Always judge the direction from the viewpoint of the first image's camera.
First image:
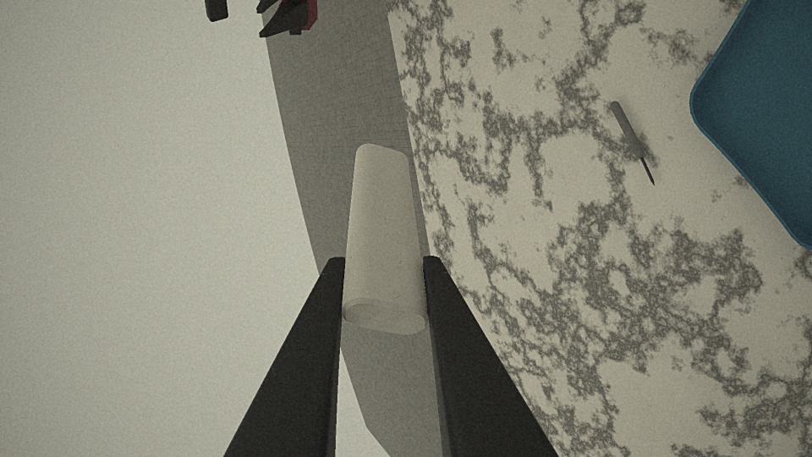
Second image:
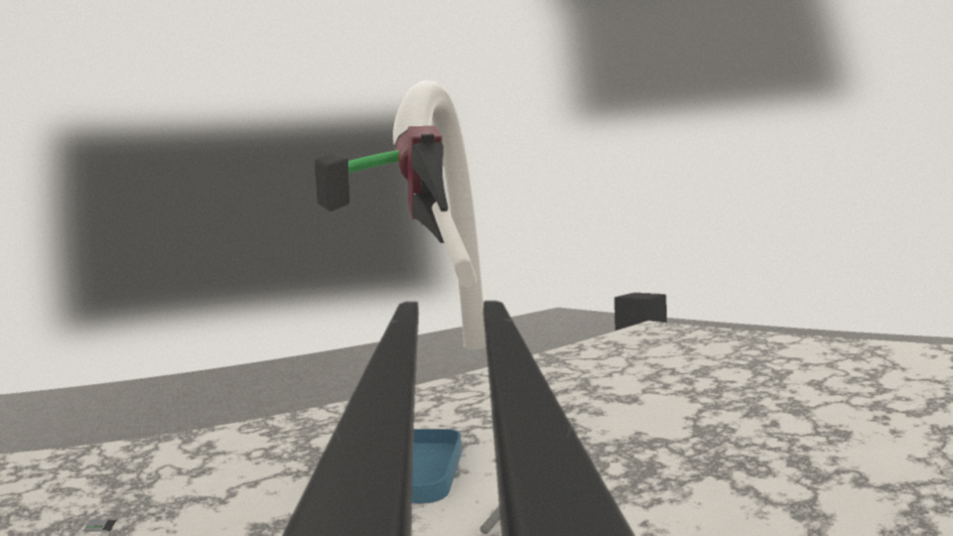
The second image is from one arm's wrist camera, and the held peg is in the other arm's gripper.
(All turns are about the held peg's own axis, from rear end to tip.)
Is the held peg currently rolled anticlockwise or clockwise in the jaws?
clockwise
